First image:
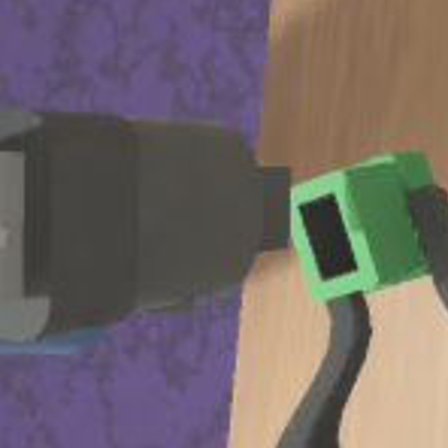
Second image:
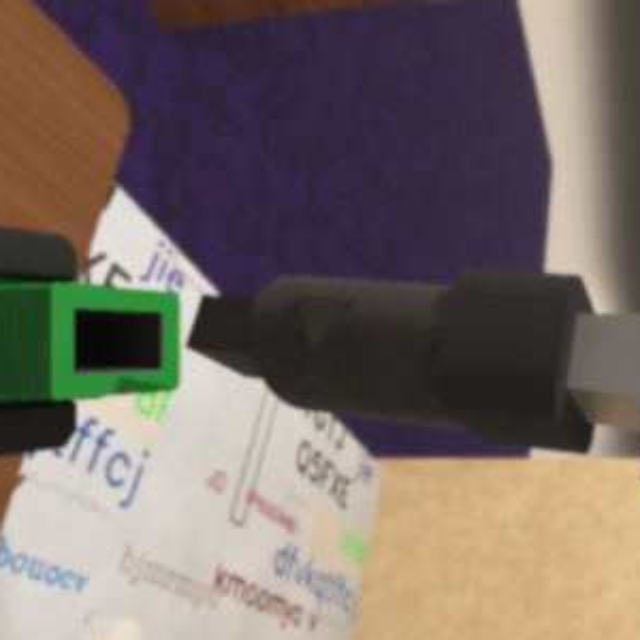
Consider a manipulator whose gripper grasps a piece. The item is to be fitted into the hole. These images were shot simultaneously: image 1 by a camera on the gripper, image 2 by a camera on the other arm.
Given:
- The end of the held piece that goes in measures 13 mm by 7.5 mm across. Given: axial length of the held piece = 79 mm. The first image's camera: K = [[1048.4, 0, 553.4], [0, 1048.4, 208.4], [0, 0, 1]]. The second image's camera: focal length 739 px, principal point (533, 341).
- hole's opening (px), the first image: (327, 237)
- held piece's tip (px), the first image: (271, 205)
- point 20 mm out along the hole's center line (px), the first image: (246, 259)
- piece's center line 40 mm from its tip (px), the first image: (72, 218)
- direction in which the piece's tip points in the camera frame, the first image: [0.36, -0.04, 0.93]
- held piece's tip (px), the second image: (222, 337)
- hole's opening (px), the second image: (121, 341)
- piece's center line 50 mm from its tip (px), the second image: (574, 370)
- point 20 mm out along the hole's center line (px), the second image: (241, 341)
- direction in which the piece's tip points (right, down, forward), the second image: [-0.96, -0.08, 0.26]
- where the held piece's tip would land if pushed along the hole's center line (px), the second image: (164, 337)
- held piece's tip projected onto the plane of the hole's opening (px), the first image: (312, 197)

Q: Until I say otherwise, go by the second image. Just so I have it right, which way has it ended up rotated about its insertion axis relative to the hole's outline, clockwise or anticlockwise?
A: Clockwise

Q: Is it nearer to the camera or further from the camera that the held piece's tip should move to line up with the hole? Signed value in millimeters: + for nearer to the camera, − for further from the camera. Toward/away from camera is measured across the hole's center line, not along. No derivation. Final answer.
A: 7.1

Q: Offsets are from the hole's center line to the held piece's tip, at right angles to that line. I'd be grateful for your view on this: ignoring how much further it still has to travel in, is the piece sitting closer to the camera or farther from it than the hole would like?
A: farther

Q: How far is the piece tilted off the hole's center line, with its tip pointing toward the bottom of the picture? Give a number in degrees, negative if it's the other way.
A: -4.7

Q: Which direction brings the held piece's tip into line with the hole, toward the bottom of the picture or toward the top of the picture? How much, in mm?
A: down, 0.5 mm

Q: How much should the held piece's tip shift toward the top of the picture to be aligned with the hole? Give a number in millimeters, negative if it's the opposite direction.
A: -0.5

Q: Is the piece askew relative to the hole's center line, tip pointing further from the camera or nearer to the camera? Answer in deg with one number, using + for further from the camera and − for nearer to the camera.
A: -4.5

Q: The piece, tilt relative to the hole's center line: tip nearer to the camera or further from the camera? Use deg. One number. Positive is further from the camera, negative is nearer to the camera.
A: -4.5

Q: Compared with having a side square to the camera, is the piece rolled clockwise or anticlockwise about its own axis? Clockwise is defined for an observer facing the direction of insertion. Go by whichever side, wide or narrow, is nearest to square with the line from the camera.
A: clockwise

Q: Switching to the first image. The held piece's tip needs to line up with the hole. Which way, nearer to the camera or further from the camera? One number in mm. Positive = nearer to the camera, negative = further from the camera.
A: 1.1
